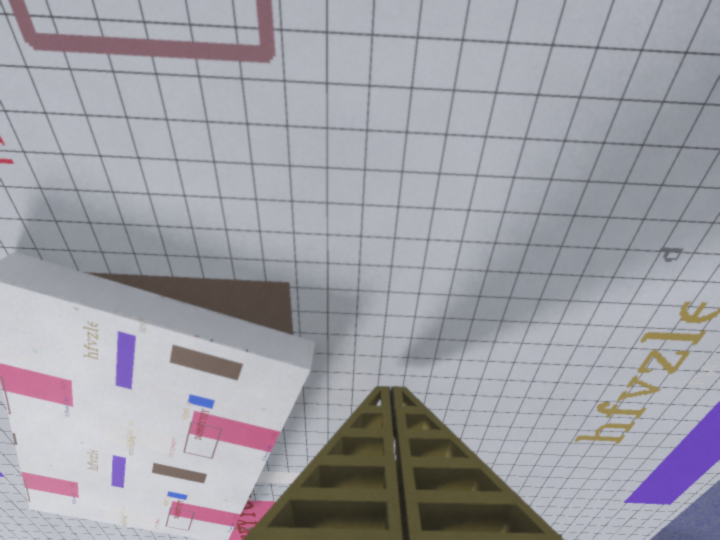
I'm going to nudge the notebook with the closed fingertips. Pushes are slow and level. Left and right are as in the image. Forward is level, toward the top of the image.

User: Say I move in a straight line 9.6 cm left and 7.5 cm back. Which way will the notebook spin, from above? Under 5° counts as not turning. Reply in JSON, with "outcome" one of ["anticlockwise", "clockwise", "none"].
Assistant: {"outcome": "clockwise"}
